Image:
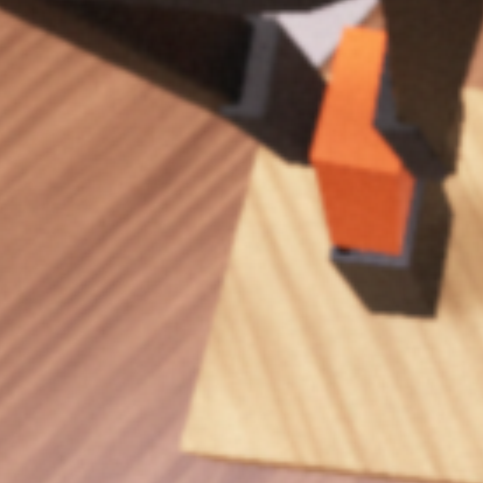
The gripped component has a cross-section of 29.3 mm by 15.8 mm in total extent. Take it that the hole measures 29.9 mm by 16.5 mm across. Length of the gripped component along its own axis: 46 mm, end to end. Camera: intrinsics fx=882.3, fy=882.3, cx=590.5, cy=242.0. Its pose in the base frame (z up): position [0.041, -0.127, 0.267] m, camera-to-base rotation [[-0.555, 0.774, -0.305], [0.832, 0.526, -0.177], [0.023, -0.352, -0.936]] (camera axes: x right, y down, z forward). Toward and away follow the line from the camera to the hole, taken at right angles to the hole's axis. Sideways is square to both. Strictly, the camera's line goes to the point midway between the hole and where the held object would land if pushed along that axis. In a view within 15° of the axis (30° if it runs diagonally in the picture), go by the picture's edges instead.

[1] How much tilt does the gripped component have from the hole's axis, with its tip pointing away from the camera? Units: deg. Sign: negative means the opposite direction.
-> 5
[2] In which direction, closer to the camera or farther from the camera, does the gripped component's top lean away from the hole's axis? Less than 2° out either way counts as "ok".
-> Closer
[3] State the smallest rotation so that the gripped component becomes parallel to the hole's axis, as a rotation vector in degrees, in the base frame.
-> [8, 5, 0]
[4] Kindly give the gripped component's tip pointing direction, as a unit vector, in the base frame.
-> [0.09, -0.14, -0.99]
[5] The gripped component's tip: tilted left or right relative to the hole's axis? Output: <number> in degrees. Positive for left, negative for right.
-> 9
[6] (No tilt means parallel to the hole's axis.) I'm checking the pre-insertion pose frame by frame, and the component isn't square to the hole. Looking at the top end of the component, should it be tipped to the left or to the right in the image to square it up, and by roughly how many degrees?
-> To the left, about 9°
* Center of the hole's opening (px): (380, 200)
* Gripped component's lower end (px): (377, 192)
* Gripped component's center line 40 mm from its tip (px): (371, 112)
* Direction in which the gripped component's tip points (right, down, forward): [-0.19, 0.34, 0.92]
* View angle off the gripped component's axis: 23°
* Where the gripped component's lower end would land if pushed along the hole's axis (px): (380, 200)
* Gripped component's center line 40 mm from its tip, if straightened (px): (335, 110)
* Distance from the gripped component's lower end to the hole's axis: 0.1 mm
